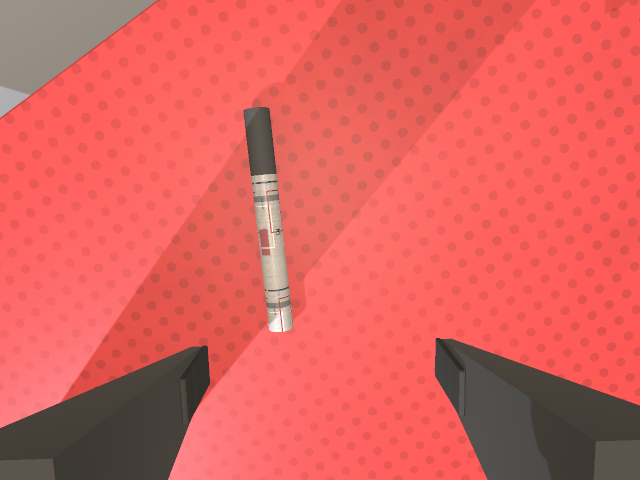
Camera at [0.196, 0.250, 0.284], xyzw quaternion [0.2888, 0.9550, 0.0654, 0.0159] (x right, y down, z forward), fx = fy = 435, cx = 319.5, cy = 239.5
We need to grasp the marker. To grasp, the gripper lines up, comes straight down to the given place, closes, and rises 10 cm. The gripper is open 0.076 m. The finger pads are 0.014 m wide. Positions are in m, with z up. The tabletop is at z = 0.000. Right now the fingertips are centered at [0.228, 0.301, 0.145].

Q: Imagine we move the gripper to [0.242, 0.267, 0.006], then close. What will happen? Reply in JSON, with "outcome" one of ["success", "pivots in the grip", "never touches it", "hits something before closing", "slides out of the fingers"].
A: {"outcome": "success"}
